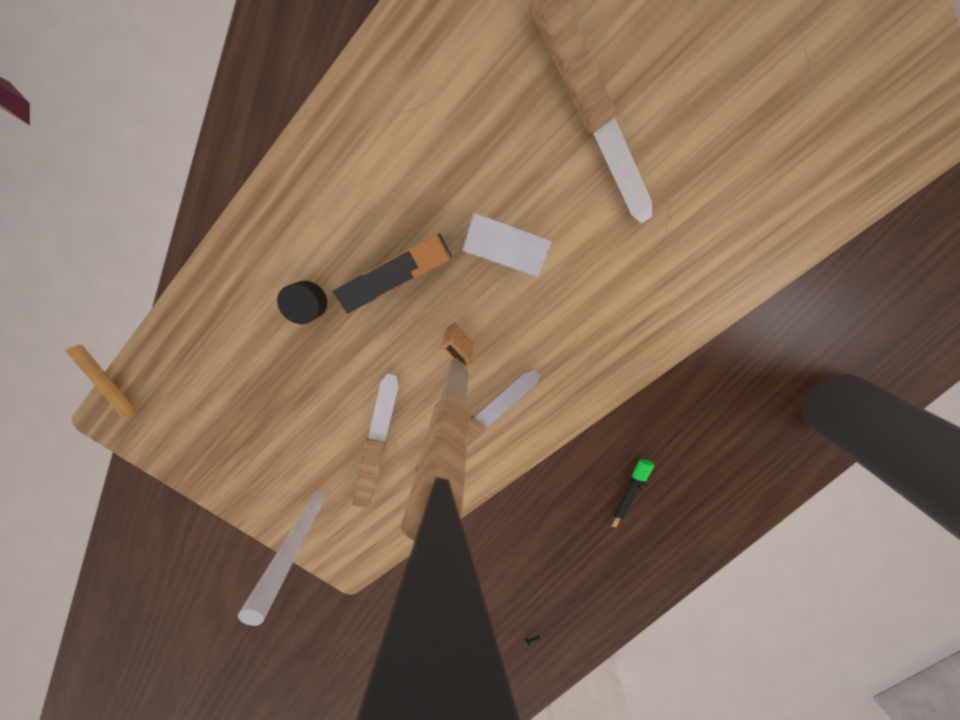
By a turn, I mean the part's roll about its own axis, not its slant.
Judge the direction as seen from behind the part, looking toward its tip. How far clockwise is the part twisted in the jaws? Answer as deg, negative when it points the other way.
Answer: 28
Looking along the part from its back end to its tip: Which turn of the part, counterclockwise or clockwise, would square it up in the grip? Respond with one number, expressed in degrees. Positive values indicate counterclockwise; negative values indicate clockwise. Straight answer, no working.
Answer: 28
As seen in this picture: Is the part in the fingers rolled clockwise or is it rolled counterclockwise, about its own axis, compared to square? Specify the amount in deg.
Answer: 28° clockwise
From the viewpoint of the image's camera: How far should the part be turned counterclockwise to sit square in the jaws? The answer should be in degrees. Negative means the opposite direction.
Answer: 28
